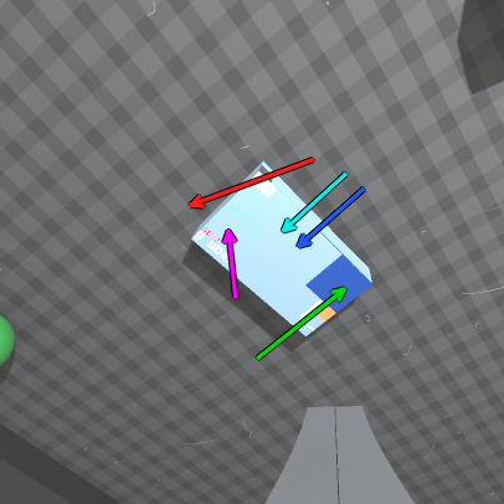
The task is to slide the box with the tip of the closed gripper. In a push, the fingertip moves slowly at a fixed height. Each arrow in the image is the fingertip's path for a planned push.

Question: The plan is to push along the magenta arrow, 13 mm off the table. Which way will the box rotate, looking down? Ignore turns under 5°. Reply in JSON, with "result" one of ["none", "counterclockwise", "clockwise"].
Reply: {"result": "clockwise"}

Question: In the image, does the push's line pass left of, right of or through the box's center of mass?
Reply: Left of it

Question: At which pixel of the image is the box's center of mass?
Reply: (286, 254)

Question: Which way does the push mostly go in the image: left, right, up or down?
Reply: up

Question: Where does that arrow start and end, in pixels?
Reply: From (235, 297) to (228, 231)
